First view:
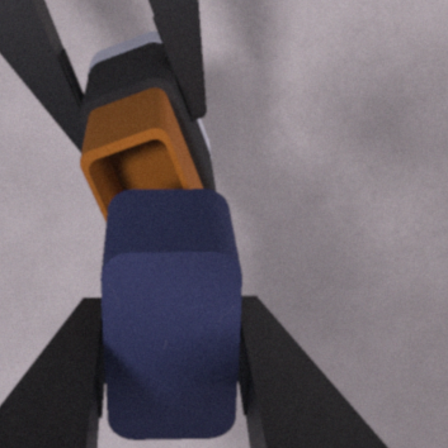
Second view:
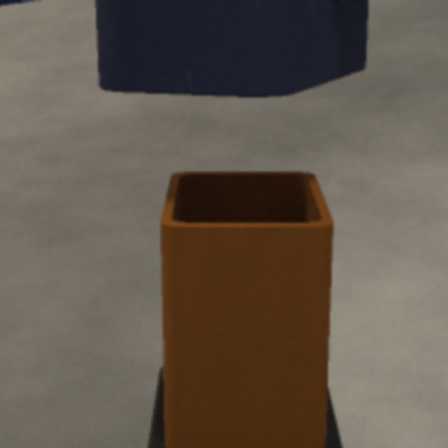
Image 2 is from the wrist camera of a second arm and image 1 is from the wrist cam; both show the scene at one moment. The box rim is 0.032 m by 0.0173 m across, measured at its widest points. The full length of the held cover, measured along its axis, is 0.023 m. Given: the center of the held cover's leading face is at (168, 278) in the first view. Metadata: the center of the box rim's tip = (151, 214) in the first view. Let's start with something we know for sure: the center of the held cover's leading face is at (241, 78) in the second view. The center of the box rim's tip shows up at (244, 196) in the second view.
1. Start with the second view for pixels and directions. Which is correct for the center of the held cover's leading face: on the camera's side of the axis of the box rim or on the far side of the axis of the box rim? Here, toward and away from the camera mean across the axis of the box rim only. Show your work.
The second view: leading end at (241, 78), box rim at (244, 196)
The first view: leading end at (168, 278), box rim at (151, 214)
Let g be the gap along the axis, d the offset away from the second view's camera, and s the offset to the right in the second view
s ≈ -0.4 mm
In the second view it looks 12.8 mm out along the axis: 0.98 g + 0.18 d = 12.8
In the first view it looks 11.7 mm out along the axis: 0.44 g + 0.84 d + 0.31 s = 11.7
Solving: g = 11.6 mm, d = 8.0 mm
Answer: far side

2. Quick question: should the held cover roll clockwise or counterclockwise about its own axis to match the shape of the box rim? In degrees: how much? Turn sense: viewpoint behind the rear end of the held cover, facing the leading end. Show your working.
Across its leading end, its midline runs from (153, 75) to (333, 81)
Matched to the box rim, that would run from (146, 78) to (337, 78)
So it's rolled about 20° clockwise
Answer: counterclockwise, 20°

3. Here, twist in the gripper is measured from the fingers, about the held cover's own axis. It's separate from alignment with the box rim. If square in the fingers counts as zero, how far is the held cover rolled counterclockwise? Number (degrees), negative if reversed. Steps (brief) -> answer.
Across its leading end, its midline runs from (153, 75) to (333, 81)
Square in the fingers, that would run from (153, 75) to (333, 81)
So it's rolled about 0°
Answer: 0
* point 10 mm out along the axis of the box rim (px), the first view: (151, 238)
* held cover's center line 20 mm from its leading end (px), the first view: (171, 341)
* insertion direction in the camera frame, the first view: [-0.02, -0.48, 0.88]
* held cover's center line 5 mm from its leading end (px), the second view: (241, 30)
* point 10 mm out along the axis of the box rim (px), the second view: (245, 100)
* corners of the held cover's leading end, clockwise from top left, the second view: (83, 91), (210, 62), (374, 67), (282, 99)
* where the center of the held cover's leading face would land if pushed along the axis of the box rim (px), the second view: (241, 183)
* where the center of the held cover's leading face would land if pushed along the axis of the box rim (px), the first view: (167, 248)
